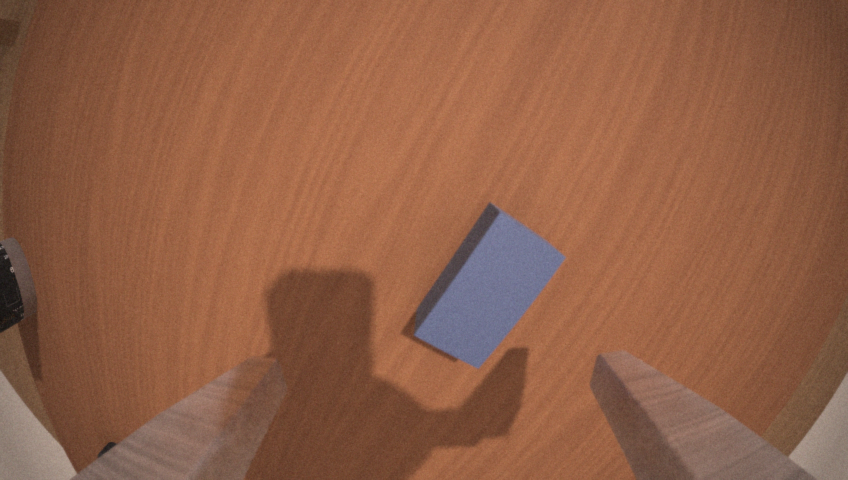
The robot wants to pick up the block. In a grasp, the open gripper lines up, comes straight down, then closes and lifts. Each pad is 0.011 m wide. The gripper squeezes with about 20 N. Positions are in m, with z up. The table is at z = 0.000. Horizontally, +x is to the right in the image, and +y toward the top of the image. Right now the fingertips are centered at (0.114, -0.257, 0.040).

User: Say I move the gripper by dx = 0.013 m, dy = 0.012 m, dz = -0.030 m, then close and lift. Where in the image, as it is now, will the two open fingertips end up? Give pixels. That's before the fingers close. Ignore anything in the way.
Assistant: (353, 287) and (598, 280)

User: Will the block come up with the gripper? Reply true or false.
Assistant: true

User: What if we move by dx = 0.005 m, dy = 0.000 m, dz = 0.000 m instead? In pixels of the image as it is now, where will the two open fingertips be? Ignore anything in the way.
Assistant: (299, 376) and (608, 368)

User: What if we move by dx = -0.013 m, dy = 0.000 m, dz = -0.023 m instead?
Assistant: (274, 327) and (524, 328)
